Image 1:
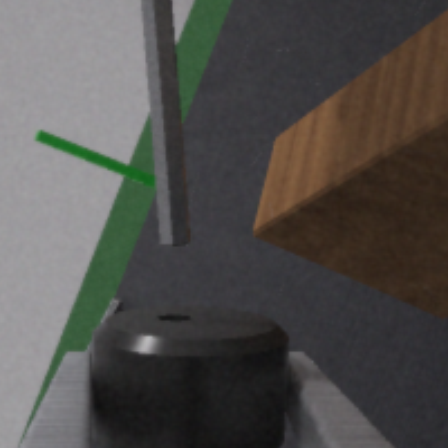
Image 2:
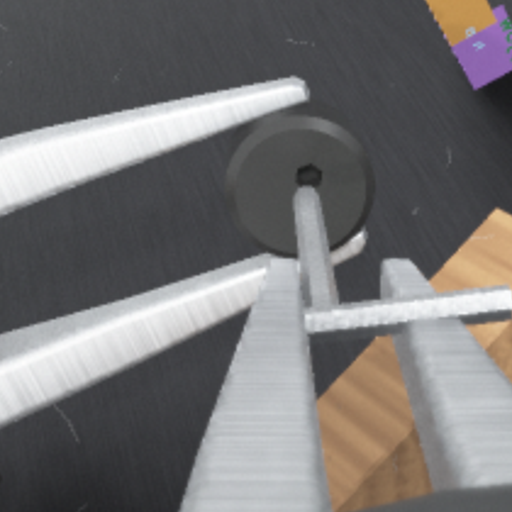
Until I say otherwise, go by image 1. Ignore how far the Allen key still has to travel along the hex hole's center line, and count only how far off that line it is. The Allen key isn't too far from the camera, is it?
No, it isn't.
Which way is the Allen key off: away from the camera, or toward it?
toward
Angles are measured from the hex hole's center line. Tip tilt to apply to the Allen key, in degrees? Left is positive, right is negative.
+5°
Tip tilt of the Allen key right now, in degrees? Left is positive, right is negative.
-5°
